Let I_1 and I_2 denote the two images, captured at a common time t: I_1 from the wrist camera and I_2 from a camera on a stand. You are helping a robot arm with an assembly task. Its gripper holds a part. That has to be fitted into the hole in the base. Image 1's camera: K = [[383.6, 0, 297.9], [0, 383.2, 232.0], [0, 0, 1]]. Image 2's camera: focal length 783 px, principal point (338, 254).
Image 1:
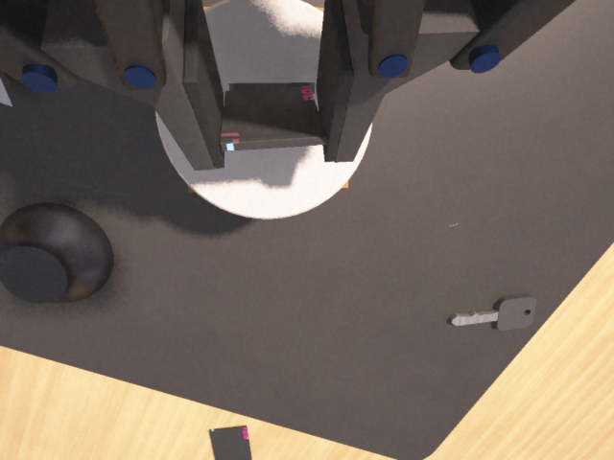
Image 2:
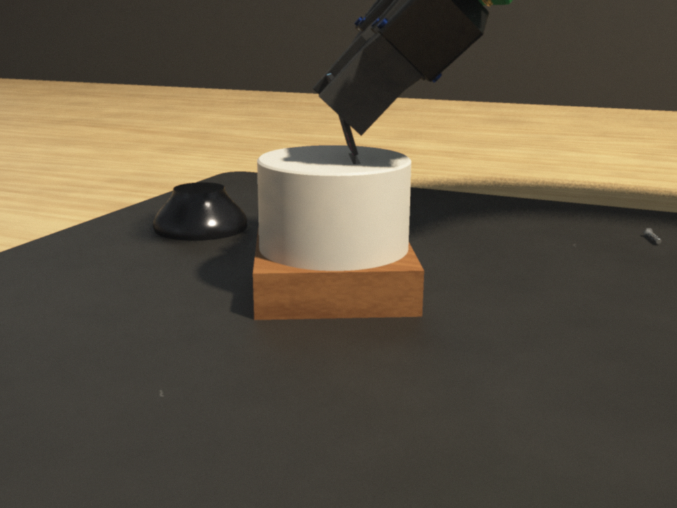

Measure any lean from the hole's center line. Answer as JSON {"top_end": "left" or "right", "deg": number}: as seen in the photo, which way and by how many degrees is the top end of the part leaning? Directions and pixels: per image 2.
{"top_end": "left", "deg": 17}
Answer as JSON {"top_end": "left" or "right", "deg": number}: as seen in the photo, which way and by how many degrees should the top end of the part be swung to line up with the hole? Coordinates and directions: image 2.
{"top_end": "right", "deg": 17}
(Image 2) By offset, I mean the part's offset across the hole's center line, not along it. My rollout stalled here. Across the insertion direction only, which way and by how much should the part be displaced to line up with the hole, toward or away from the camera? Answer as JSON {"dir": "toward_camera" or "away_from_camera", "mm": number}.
{"dir": "toward_camera", "mm": 1.3}
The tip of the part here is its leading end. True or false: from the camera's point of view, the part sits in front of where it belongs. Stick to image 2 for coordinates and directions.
False
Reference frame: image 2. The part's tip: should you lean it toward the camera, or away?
toward
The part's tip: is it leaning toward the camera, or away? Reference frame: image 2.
away
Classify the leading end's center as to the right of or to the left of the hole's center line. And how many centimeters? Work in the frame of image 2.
Left, 0.09 cm
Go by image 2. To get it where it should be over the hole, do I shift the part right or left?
right
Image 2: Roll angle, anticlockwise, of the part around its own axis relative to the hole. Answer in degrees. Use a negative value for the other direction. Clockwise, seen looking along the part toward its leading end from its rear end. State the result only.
2
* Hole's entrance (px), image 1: (272, 88)
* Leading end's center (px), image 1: (267, 92)
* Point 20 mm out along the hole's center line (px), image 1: (273, 92)
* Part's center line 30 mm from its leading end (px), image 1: (274, 140)
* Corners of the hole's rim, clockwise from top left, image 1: (228, 83), (314, 82), (314, 94), (229, 95)
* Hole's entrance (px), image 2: (354, 158)
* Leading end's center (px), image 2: (352, 149)
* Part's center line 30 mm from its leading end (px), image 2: (332, 81)
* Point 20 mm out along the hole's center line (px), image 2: (355, 111)
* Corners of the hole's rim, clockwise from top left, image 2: (348, 153), (355, 153), (361, 164), (353, 164)
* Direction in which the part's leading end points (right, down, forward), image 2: [0.28, 0.90, 0.34]
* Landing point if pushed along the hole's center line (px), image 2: (352, 157)
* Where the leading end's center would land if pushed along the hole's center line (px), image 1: (267, 91)
